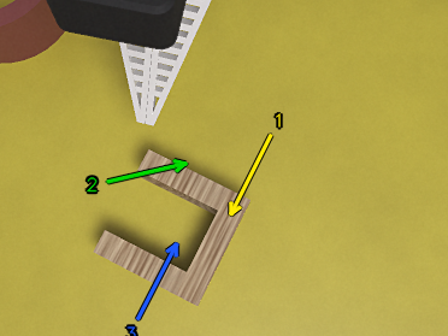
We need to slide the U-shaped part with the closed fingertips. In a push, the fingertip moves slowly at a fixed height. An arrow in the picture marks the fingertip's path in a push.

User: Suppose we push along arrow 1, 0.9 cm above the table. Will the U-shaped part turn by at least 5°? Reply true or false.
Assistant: true
